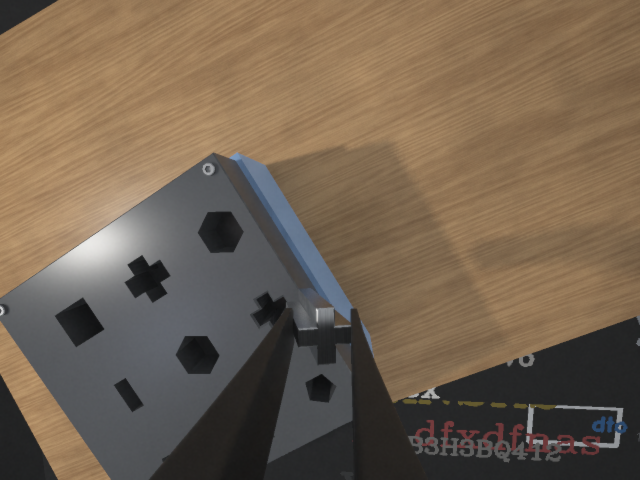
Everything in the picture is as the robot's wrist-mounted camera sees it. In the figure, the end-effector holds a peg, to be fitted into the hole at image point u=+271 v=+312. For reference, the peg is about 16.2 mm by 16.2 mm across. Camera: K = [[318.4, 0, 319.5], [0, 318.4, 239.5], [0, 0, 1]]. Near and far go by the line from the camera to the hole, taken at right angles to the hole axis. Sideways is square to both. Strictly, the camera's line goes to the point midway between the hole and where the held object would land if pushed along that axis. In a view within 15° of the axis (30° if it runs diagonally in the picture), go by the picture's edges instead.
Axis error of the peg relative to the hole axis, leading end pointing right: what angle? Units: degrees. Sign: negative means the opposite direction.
-9
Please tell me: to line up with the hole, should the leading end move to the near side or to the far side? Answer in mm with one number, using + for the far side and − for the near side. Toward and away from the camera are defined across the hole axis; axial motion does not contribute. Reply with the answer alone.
13.2
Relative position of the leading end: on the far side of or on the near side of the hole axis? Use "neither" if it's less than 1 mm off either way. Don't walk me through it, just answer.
near side
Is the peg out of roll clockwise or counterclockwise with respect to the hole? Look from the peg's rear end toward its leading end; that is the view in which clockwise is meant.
clockwise
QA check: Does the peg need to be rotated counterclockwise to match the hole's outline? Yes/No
Yes
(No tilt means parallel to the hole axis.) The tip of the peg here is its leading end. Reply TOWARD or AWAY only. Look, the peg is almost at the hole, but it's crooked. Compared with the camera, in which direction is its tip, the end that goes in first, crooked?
AWAY
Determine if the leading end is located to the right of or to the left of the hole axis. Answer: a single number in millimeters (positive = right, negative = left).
12.1
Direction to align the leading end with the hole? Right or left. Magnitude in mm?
left, 12.1 mm
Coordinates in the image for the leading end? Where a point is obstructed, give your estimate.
(304, 307)
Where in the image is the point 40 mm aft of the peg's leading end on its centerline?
(321, 330)
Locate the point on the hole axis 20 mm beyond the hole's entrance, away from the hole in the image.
(259, 329)
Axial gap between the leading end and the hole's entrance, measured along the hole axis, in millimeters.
8.7 mm
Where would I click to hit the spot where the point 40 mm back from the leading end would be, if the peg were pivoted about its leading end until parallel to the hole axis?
(288, 349)
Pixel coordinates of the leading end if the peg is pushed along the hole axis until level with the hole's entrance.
(307, 300)
